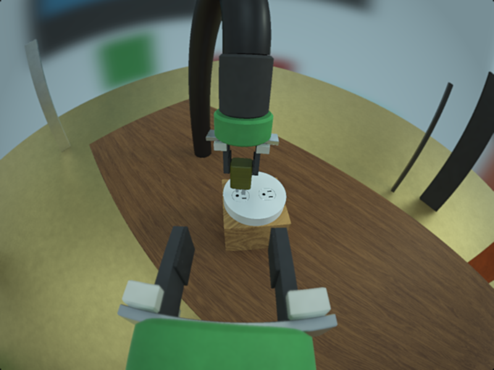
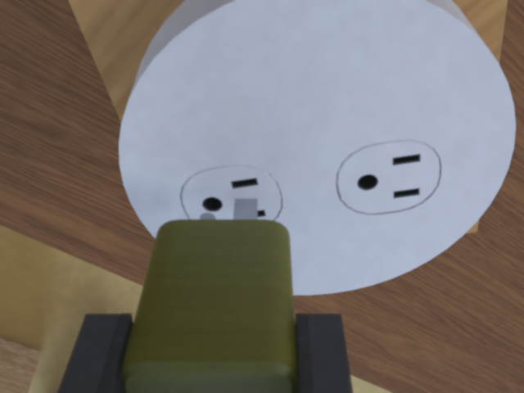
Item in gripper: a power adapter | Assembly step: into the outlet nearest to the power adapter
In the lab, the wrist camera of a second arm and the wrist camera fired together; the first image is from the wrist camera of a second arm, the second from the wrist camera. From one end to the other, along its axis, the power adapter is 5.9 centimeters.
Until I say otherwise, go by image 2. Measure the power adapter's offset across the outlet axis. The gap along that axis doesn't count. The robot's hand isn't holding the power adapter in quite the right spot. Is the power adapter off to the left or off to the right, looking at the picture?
It's off to the left.

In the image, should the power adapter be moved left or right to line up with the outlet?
Right

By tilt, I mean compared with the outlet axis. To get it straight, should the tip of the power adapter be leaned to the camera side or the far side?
Lean it 6° to the camera side.

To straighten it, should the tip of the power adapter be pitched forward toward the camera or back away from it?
The tip should be pitched forward toward the camera.

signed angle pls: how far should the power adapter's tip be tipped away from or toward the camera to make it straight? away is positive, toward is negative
-6°

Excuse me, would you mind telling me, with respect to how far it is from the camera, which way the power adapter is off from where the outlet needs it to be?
Too near the camera

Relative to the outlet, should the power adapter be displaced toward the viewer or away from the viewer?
Away from the viewer

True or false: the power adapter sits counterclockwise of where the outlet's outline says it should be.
False.

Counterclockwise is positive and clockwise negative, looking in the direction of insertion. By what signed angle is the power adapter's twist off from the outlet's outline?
-10°

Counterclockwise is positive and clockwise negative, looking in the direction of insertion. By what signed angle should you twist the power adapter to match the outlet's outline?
+10°
